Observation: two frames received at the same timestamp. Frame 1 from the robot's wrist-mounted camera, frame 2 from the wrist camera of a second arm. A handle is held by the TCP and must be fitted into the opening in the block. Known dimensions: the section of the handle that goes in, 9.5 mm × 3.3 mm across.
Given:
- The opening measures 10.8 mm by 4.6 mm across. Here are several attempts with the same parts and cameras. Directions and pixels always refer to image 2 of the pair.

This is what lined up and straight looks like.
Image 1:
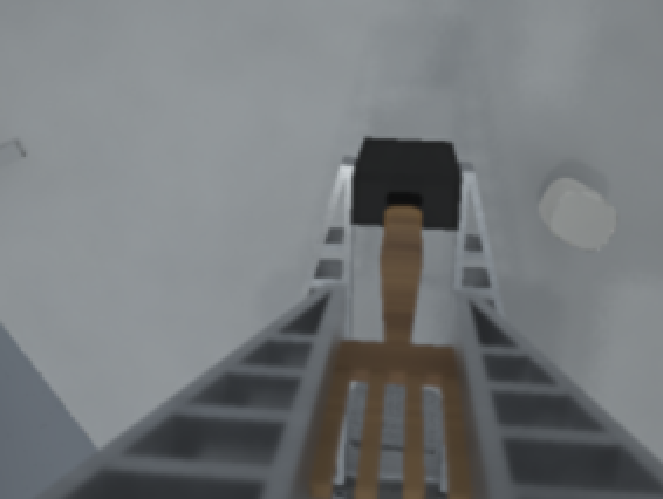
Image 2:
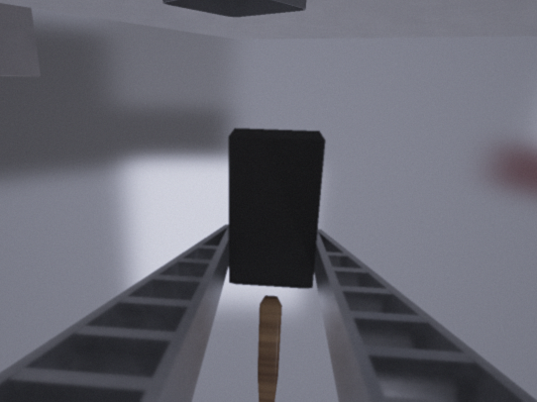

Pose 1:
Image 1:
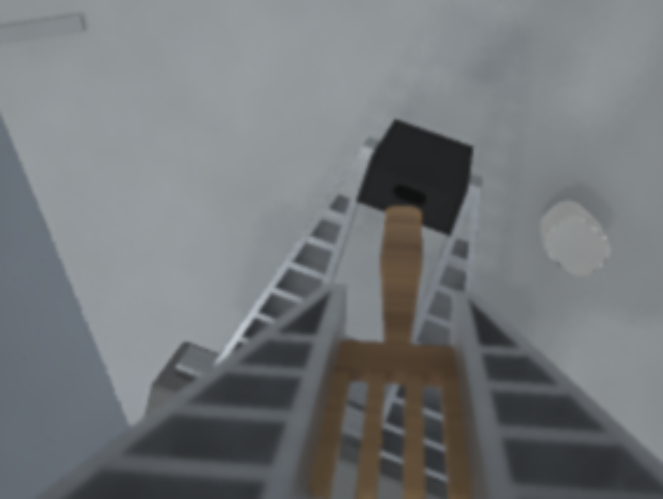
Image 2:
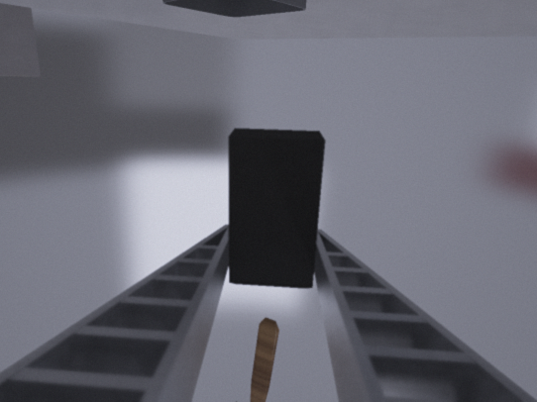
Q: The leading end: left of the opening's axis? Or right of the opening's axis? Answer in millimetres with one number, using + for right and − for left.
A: 0

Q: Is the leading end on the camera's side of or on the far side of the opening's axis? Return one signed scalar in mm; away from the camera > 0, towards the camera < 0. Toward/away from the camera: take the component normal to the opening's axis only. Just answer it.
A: +4

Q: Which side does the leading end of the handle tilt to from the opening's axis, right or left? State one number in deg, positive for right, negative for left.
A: +5

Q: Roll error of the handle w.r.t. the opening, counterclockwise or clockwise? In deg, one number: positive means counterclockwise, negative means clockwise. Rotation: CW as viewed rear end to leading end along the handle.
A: +16
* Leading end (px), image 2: [270, 320]
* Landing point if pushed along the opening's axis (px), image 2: [272, 269]

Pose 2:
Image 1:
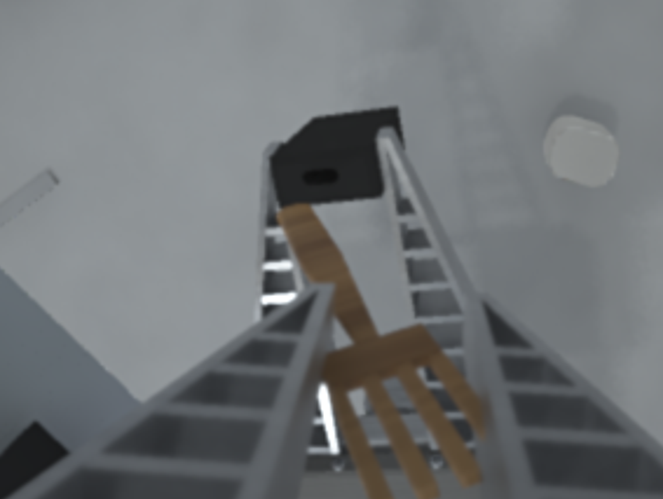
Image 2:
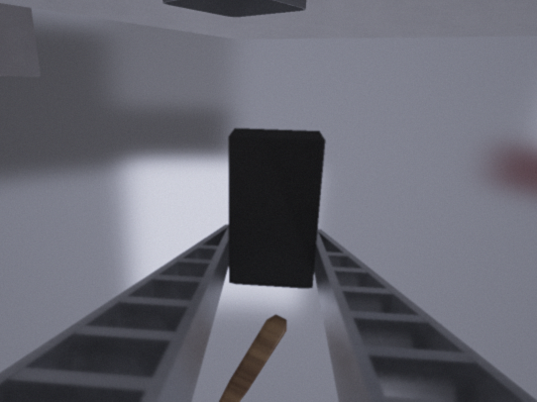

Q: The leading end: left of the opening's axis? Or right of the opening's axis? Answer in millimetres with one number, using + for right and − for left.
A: +4

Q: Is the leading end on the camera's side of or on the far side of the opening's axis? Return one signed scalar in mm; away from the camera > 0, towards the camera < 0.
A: -3

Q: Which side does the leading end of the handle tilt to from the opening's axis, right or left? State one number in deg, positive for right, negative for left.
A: +24

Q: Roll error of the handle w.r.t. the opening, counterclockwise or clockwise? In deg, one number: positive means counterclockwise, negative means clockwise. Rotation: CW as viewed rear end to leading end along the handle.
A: +2
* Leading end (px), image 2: [280, 318]
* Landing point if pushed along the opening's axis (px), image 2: [282, 281]
